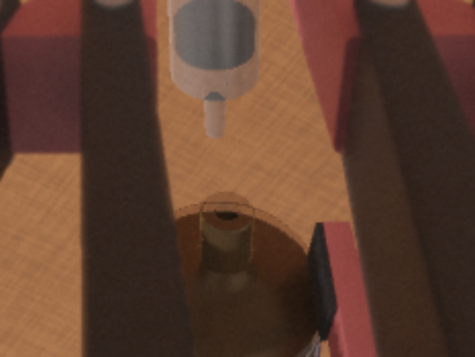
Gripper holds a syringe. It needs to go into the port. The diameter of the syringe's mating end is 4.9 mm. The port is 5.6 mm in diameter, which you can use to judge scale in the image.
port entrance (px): x=227, y=210
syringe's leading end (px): x=215, y=131
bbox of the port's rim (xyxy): [214, 201, 239, 220]
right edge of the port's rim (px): x=239, y=211
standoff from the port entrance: 28.5 mm
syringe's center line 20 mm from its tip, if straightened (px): x=217, y=51
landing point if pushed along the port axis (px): x=212, y=233
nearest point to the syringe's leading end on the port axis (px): x=231, y=111
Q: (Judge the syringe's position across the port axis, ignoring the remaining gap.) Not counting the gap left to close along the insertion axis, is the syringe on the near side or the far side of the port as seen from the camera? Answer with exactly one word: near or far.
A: near
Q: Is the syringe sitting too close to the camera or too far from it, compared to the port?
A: Too close
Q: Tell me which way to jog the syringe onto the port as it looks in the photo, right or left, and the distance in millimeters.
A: Right, 3.1 millimeters
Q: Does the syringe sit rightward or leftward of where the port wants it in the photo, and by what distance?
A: Leftward, 3.1 mm
